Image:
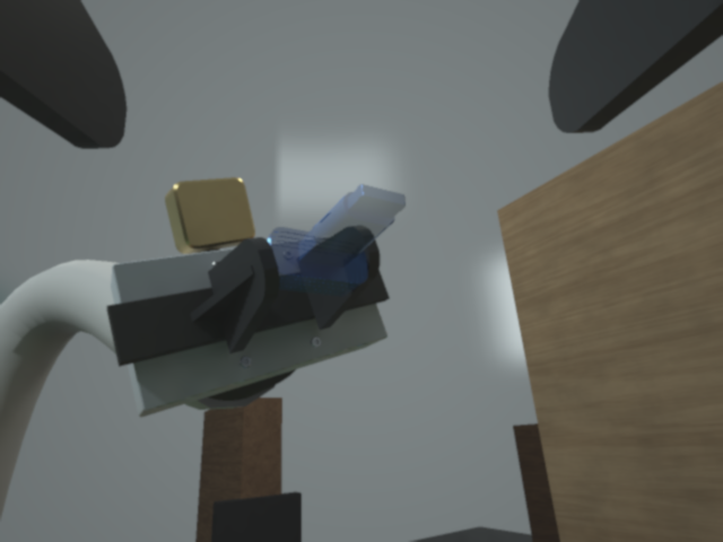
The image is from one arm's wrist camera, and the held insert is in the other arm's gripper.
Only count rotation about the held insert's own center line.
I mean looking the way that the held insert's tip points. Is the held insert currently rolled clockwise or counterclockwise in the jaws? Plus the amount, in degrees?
Counterclockwise, 17°

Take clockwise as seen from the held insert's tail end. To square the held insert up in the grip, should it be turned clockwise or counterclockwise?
Clockwise
